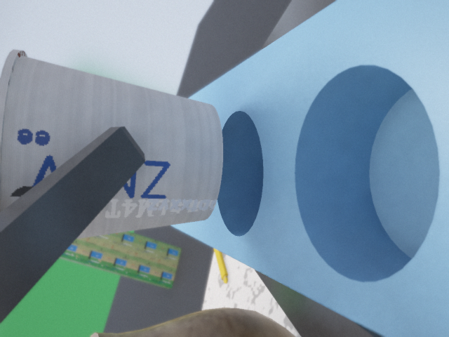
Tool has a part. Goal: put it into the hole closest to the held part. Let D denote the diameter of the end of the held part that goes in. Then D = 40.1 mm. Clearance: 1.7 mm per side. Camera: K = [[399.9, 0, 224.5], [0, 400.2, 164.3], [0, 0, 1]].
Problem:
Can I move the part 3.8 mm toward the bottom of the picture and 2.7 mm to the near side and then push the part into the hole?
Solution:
Yes. It's already straight, so go ahead.
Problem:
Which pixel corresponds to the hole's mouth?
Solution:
(235, 173)
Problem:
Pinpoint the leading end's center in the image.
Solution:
(204, 162)
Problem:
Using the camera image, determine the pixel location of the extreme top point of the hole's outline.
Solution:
(236, 111)
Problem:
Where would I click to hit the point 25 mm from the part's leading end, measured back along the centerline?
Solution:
(130, 158)
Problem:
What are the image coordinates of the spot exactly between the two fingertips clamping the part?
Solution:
(87, 139)
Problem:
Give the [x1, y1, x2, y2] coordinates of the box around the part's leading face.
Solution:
[190, 104, 223, 220]
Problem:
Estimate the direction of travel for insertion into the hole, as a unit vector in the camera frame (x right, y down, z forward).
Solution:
[0.93, 0.02, 0.35]
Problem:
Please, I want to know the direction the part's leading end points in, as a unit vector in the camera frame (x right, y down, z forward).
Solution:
[0.94, 0.05, 0.33]
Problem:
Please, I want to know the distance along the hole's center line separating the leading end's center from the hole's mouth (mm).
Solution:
10.7
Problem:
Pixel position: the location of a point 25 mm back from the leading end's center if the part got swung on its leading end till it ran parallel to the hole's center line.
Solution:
(131, 160)
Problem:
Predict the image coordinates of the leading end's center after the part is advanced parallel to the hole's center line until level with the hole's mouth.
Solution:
(233, 162)
